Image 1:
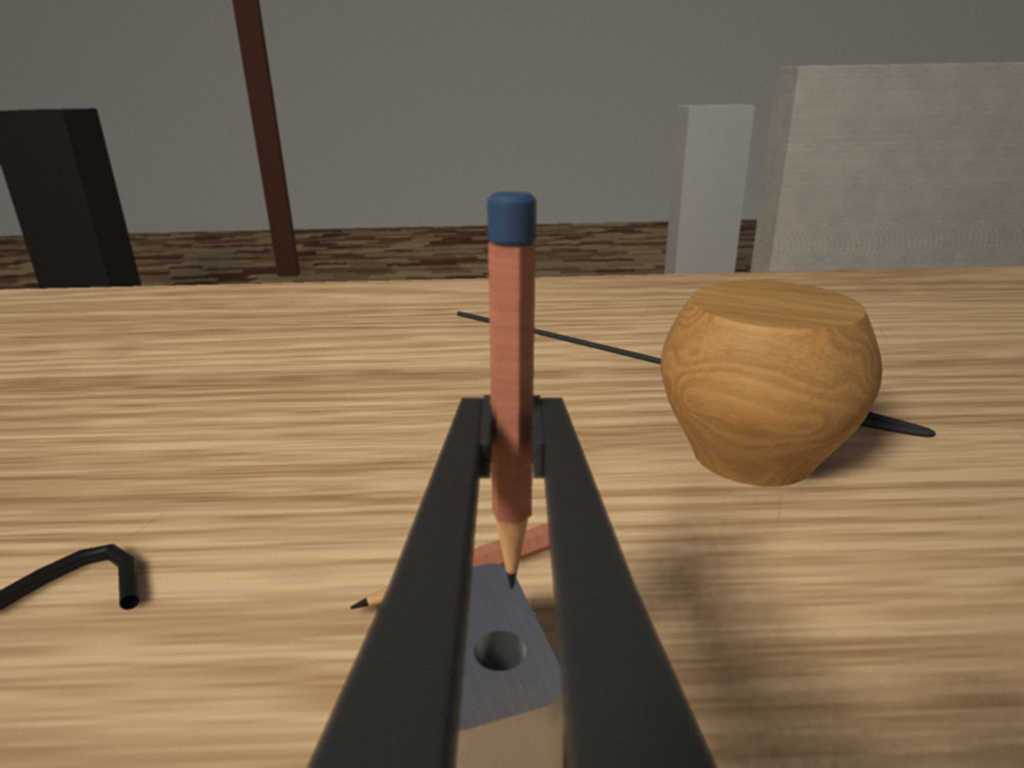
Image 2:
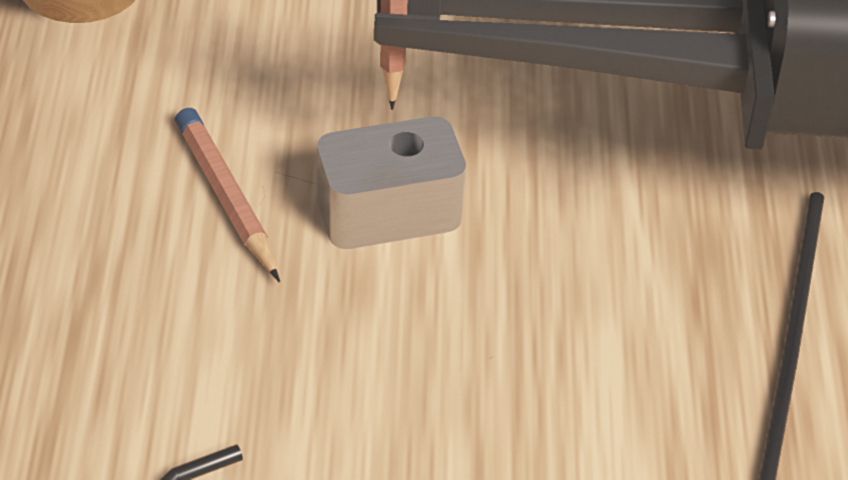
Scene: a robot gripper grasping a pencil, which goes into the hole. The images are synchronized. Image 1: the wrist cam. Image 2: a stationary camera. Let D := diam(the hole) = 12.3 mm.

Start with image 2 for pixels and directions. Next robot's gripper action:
Shift the pencil 5.6 mm right and 3.2 mm towards the camera. Then guide it straight in.
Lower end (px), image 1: x=511, y=587
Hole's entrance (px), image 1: x=499, y=650
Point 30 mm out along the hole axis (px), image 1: x=496, y=547
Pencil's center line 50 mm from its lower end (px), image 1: x=511, y=394
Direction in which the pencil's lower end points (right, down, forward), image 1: [0.00, 0.92, 0.40]
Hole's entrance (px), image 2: x=406, y=144
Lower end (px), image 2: x=392, y=109
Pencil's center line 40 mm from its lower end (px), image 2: x=393, y=22
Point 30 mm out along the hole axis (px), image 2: x=409, y=82
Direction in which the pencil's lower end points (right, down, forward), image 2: [-0.03, 0.68, 0.73]
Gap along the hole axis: 13.7 mm
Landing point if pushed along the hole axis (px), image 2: x=391, y=137
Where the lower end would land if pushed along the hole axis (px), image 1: x=512, y=631
